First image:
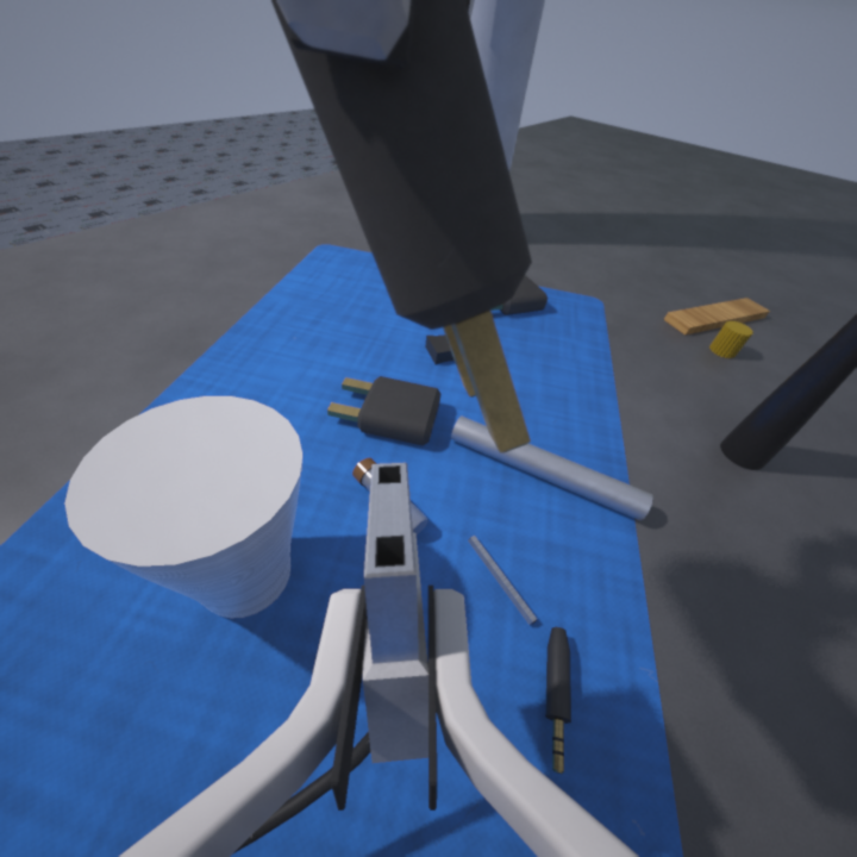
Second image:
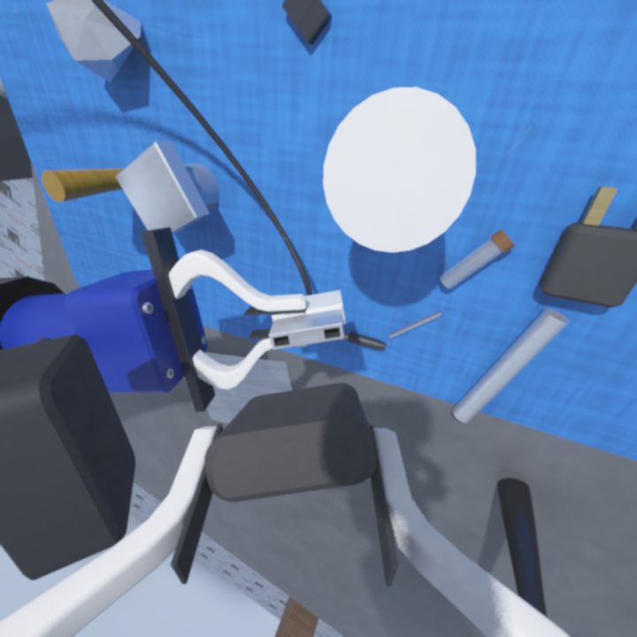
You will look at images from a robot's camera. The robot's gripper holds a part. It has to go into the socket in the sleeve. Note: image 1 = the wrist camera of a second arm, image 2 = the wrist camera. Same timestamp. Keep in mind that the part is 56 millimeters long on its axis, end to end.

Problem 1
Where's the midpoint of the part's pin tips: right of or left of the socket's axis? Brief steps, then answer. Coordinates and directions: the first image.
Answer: Leading end at (491, 410), socket at (389, 507)
Gap along the axis ≈ 18.4 mm
Pushed straight in, it lands at (484, 509)
Its miss has a component of 95.1 px right
Scale that way ≈ 5.79 px/mm
Offset = 95.1 / 5.79 = 16.4 mm
So: right

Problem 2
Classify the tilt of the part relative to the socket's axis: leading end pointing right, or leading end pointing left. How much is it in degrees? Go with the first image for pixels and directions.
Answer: 20 degrees right

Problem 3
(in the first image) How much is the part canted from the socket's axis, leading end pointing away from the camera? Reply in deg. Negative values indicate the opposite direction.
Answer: 0

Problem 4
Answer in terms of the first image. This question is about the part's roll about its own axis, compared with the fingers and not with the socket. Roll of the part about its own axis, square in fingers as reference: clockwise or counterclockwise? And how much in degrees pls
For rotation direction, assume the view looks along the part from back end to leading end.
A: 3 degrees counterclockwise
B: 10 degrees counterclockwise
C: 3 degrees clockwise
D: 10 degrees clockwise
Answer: B
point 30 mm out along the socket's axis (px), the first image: (380, 334)
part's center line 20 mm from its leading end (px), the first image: (447, 281)
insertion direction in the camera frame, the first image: [0.01, 0.90, 0.43]
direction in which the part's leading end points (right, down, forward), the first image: [0.36, 0.85, 0.39]
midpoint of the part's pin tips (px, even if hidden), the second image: (306, 395)
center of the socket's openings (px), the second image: (306, 337)
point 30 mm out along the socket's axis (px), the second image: (302, 374)
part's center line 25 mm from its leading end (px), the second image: (301, 416)
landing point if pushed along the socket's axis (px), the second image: (308, 370)
